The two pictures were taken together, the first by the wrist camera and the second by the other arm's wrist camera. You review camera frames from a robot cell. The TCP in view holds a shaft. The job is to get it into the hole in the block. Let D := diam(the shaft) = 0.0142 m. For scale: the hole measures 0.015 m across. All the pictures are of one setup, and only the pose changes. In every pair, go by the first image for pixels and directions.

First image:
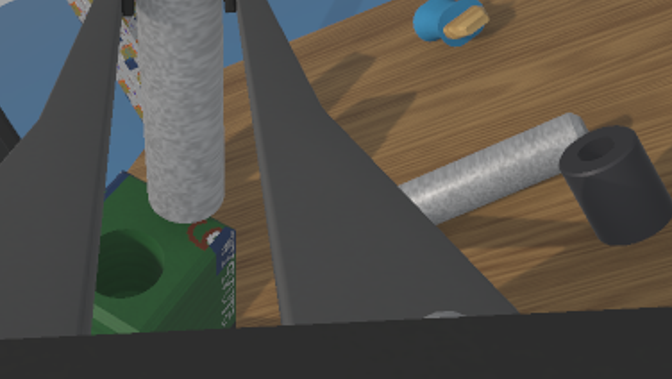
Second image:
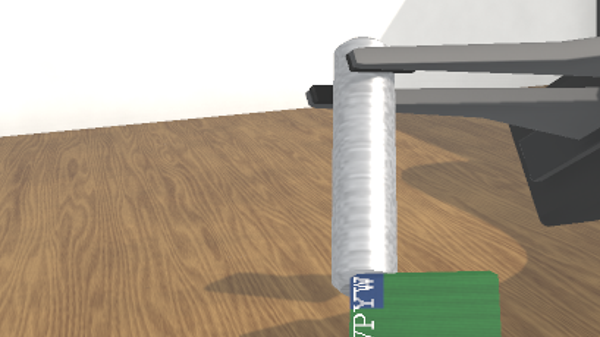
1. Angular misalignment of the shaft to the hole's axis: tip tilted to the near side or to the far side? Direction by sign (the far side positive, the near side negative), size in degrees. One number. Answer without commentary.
0

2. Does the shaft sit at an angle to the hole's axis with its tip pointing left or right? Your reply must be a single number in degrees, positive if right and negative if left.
0

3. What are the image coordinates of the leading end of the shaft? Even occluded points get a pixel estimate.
(186, 199)

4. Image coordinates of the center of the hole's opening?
(123, 262)

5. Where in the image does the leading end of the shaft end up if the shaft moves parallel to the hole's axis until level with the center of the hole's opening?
(186, 207)

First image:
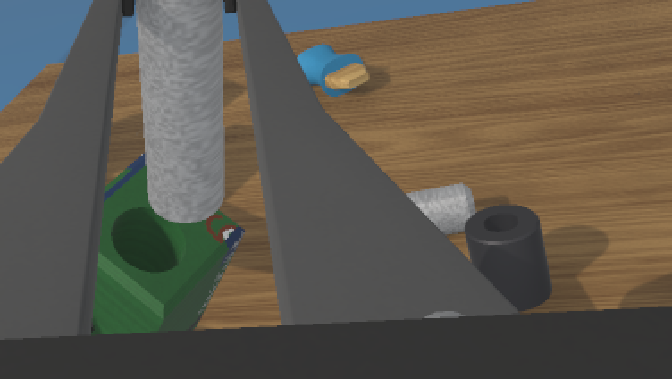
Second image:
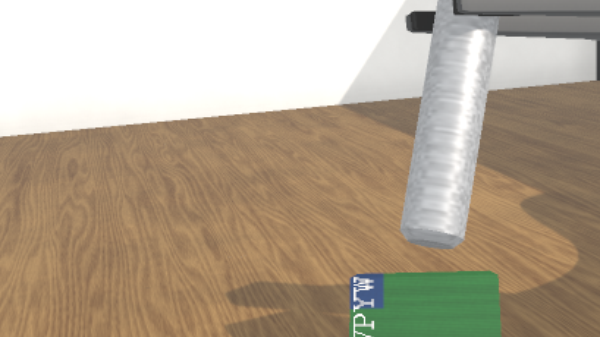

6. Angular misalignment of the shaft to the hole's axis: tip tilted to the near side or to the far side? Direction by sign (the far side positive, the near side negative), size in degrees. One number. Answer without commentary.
6

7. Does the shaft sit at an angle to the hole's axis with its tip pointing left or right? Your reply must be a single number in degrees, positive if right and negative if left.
18

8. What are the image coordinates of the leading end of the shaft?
(186, 199)

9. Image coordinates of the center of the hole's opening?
(148, 239)

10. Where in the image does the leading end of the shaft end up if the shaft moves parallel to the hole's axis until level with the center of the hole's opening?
(166, 242)

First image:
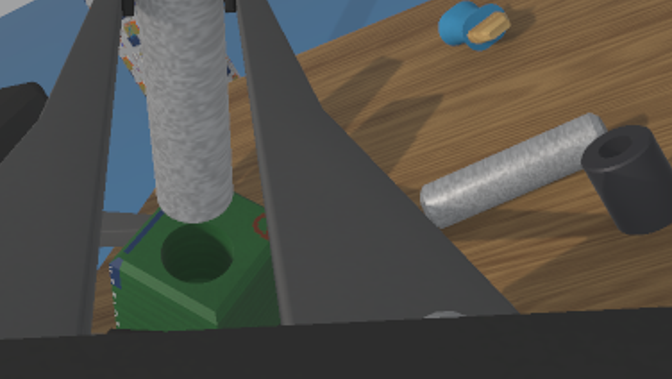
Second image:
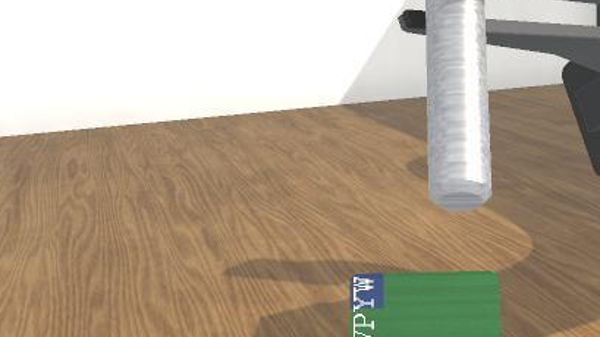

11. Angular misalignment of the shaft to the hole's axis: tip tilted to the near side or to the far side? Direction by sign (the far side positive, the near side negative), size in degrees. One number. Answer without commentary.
0

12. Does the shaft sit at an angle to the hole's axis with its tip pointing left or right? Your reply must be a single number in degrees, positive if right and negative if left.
1

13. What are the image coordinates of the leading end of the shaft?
(195, 199)

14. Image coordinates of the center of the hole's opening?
(197, 252)

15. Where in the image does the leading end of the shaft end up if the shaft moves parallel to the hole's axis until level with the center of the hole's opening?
(199, 278)

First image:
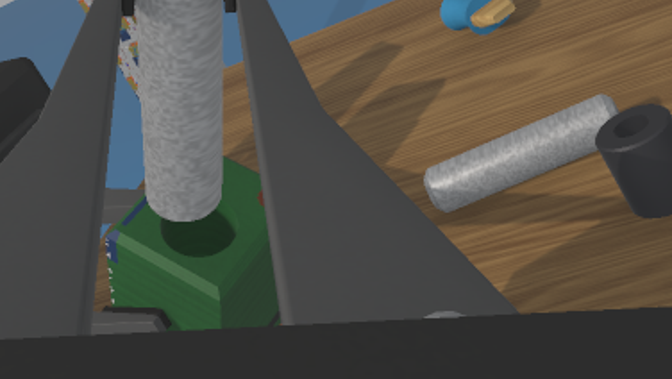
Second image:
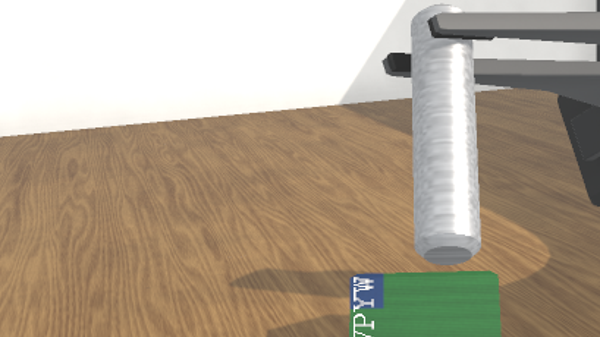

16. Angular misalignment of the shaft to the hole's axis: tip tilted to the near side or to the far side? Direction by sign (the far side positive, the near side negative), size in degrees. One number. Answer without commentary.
1

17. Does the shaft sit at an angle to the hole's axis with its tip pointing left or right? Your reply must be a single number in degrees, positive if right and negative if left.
0

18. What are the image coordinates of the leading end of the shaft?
(184, 198)

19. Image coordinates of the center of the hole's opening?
(199, 225)

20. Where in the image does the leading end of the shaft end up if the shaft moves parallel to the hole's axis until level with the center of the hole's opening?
(185, 225)

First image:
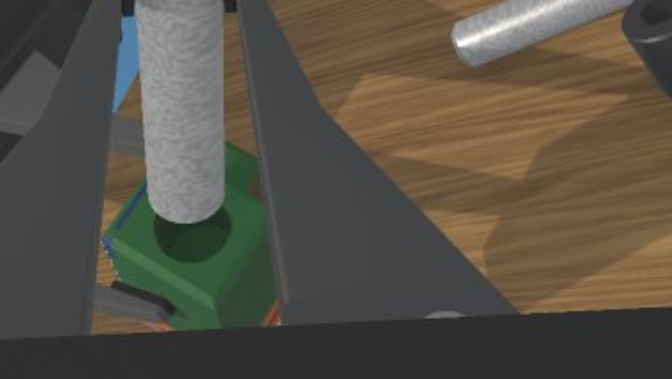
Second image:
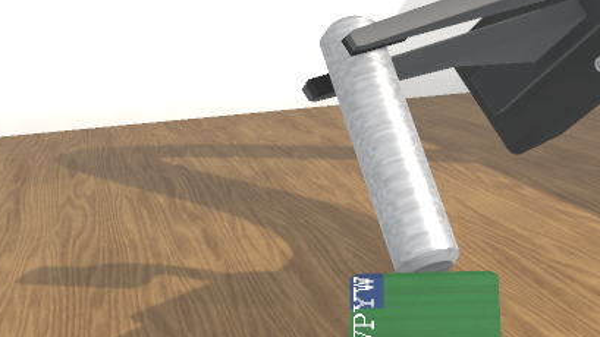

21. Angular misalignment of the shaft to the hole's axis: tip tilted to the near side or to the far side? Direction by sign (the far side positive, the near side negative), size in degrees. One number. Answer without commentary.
-14

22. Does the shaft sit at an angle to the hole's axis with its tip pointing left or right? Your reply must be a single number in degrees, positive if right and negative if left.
-10

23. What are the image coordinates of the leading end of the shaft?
(186, 199)

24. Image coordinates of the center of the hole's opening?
(192, 224)

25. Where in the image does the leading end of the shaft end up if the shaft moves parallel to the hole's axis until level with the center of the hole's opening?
(189, 209)
